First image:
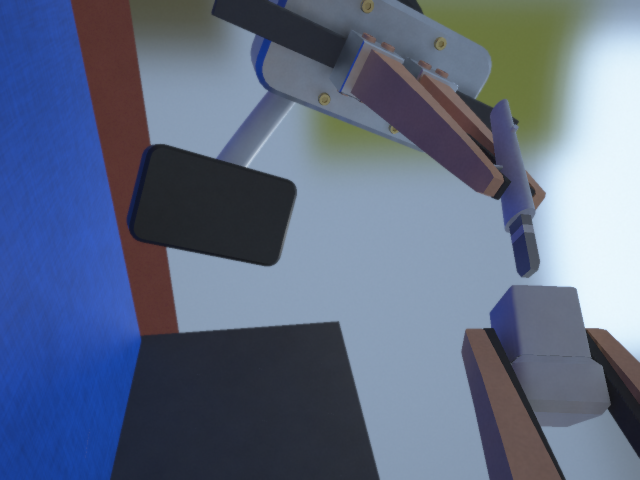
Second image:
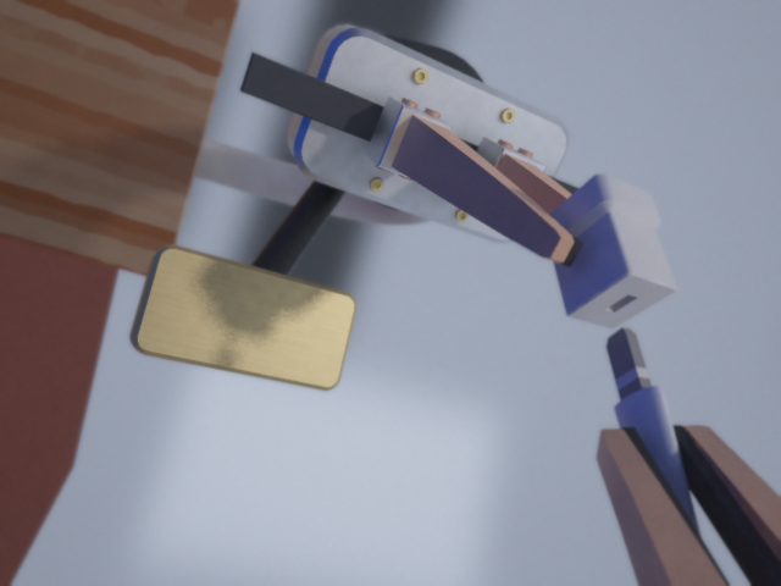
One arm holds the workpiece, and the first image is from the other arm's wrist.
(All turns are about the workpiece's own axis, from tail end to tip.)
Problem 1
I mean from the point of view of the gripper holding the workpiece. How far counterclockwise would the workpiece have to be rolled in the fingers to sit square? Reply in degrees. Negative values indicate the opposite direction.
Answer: +21
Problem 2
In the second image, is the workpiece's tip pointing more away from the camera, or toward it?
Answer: Away
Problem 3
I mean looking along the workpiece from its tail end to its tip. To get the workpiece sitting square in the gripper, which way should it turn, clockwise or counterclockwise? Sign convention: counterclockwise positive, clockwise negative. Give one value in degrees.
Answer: +21
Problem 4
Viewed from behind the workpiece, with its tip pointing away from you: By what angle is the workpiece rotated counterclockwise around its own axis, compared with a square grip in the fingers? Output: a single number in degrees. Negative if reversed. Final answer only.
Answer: -21
